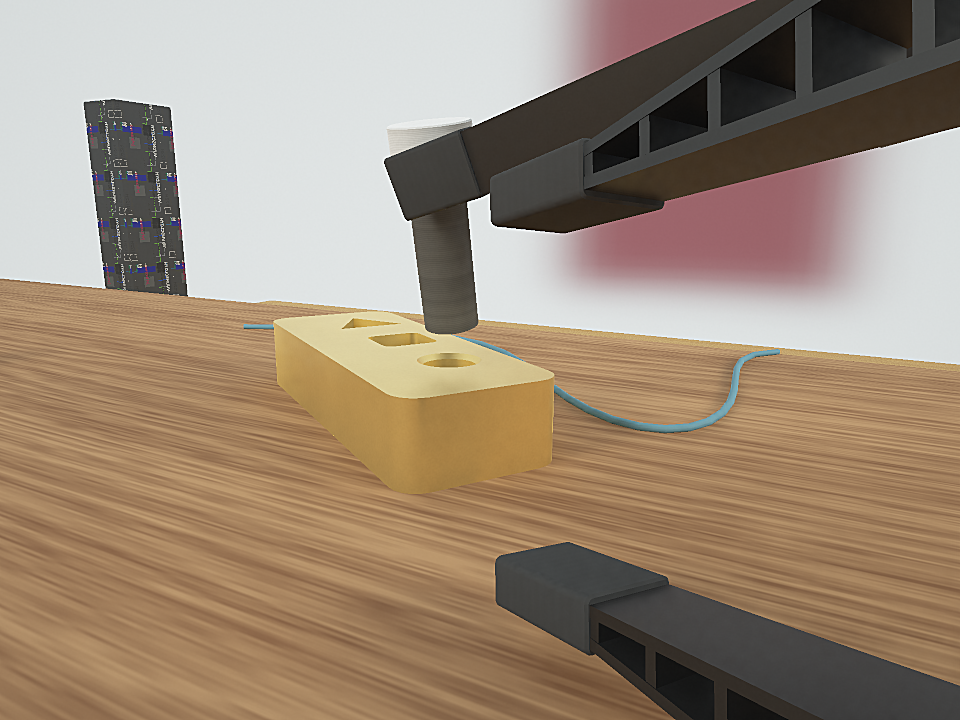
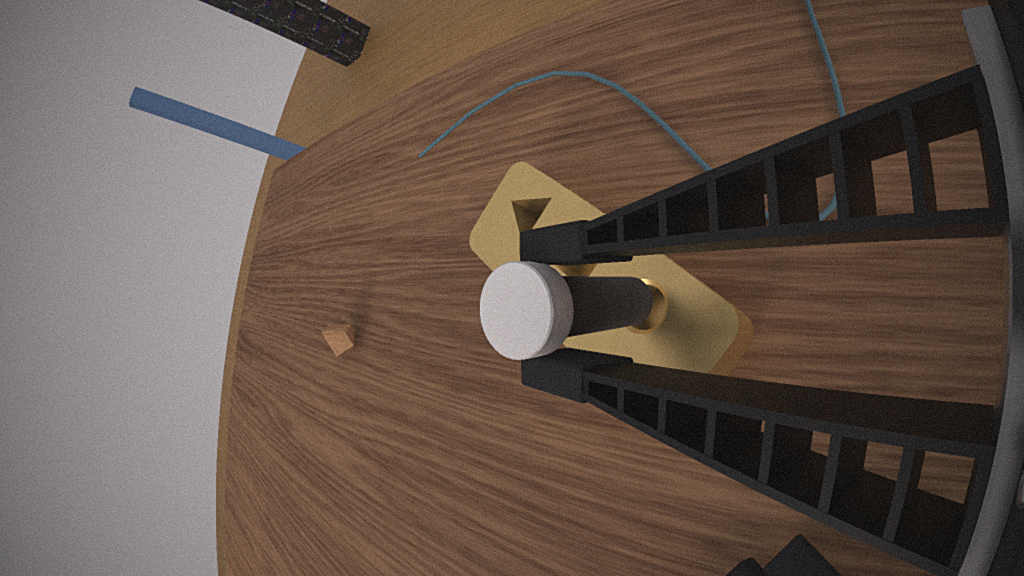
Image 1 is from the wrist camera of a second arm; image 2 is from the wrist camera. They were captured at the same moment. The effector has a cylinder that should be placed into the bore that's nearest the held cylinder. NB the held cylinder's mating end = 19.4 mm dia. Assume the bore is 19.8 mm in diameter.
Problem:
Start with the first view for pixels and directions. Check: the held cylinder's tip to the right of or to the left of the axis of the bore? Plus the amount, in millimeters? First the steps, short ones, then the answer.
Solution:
Tip at [451, 324], bore at [449, 359]
Gap along the axis ≈ 13.3 mm
Pushed straight in, it lands at [451, 360]
Its miss has a component of 2.6 px to the right
Scale that way ≈ 2.74 px/mm
Offset = 2.6 / 2.74 = 0.9 mm
Final answer: Right, 0.9 mm
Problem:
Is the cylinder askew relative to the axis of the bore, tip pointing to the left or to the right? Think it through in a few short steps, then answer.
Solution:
Tip at [451, 324]
50 mm back along its center line: [435, 183]
If it were straight, that would be at [451, 181]
The difference has a component of 15.1 px to the left
At about 2.97 px/mm, that's 15.1 / 2.97 = 5.1 mm
Its back end leans asin(5.1 / 50) = 6° that way, so its tip points to the right
Final answer: Right
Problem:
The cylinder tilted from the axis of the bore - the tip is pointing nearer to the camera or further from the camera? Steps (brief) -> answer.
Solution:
If it were straight, the cylinder would be seen about 80° from end-on
It's seen about 69° from end-on
Its back end leans 80 - 69 = 11° nearer to the camera, so its tip points further from the camera
Final answer: Further
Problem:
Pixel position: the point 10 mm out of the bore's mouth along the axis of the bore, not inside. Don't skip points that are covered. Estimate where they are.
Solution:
[449, 333]
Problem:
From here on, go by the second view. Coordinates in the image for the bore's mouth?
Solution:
[642, 306]
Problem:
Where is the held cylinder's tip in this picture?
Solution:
[630, 301]
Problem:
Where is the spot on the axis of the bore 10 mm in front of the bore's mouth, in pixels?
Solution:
[632, 302]
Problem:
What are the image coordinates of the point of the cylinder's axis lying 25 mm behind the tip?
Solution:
[598, 303]
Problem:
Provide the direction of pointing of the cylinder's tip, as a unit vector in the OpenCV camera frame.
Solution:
[0.68, -0.02, 0.74]
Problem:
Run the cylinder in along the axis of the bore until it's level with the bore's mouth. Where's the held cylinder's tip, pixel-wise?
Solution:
[644, 306]
